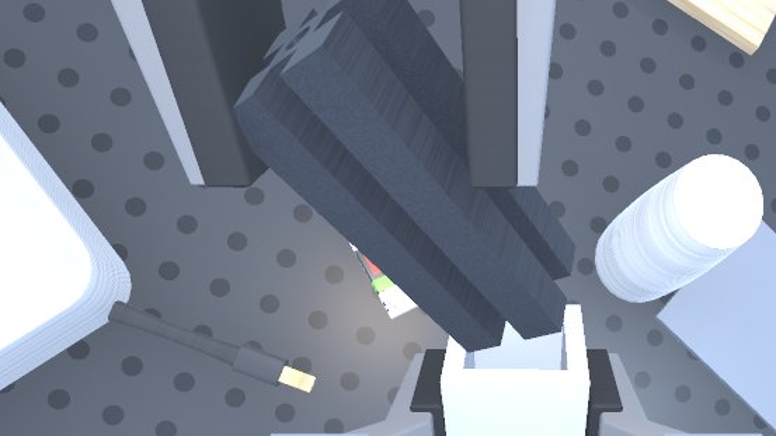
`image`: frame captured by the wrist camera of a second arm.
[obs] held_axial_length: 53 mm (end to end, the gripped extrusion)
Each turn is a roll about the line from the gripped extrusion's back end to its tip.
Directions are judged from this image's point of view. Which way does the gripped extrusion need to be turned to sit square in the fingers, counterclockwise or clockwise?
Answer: Counterclockwise

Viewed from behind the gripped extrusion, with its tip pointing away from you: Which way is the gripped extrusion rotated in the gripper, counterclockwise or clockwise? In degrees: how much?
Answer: 10 degrees clockwise

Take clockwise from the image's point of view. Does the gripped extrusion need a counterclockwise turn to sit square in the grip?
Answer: Yes
